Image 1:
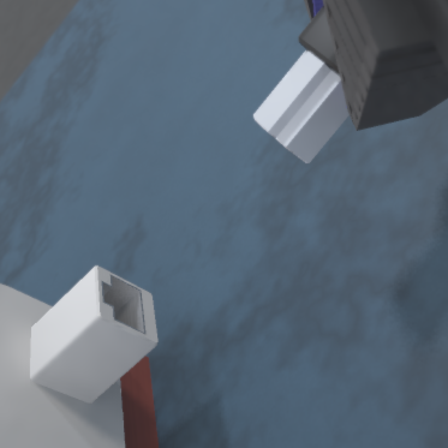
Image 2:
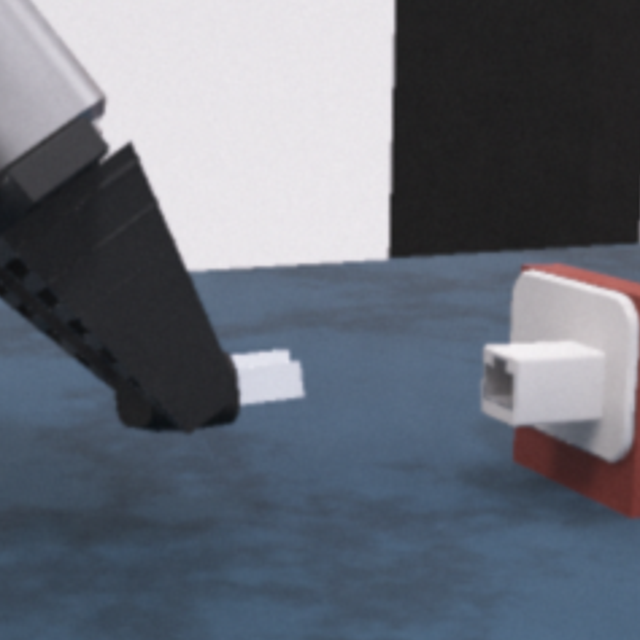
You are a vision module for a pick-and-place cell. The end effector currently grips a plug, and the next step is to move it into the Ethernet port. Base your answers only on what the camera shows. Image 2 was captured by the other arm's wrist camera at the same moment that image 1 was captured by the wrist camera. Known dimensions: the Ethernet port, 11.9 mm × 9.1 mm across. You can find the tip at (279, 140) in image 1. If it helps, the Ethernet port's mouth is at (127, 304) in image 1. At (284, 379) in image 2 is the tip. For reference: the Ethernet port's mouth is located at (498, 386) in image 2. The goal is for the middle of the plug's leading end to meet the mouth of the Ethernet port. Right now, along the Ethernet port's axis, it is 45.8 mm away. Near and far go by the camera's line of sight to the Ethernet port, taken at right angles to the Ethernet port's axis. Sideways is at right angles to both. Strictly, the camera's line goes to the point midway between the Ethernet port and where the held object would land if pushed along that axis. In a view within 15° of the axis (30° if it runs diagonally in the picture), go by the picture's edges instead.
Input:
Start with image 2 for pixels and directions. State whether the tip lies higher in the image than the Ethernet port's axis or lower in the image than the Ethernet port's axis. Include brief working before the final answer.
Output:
Tip at (284, 379), Ethernet port at (498, 386)
Gap along the axis ≈ 45.8 mm
Pushed straight in, it lands at (498, 366)
Its miss has a component of 19.7 px toward the top of the picture
Scale that way ≈ 4.91 px/mm
Offset = 19.7 / 4.91 = 4.0 mm
Final answer: Higher

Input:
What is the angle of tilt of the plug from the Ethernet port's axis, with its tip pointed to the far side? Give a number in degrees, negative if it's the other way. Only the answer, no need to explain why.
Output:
14

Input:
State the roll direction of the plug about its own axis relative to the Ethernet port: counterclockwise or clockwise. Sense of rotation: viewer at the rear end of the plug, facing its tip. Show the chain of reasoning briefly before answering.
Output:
Across its tip, its midline runs from (282, 356) to (287, 402)
Matched to the Ethernet port, that would run from (285, 356) to (284, 402)
So it's rolled about 12° counterclockwise
Final answer: Counterclockwise

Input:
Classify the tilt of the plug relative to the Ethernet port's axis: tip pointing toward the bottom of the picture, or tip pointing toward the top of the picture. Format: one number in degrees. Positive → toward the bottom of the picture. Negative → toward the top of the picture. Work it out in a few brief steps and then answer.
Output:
Tip at (284, 379)
30 mm back along its center line: (143, 396)
If it were straight, that would be at (127, 389)
The difference has a component of 8.5 px toward the bottom of the picture
At about 5.6 px/mm, that's 8.5 / 5.6 = 1.5 mm
Its rear end leans asin(1.5 / 30) = 3° that way, so its tip points toward the top of the picture
Final answer: -3

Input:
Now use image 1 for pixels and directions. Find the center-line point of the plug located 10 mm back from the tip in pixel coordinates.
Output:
(316, 95)

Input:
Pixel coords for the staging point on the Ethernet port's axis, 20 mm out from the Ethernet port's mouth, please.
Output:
(196, 240)

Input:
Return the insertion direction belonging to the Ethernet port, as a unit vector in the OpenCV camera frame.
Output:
[-0.74, 0.61, 0.29]

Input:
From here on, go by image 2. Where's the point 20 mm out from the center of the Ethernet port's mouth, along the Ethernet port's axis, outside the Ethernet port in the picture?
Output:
(409, 392)

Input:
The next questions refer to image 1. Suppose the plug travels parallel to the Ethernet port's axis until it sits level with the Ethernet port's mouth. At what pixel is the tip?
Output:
(110, 298)

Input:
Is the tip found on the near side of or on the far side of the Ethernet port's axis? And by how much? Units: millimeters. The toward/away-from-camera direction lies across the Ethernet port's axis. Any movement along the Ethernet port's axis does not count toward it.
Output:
Near side, 2.7 mm

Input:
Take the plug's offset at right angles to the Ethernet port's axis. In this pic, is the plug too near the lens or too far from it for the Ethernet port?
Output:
Too near
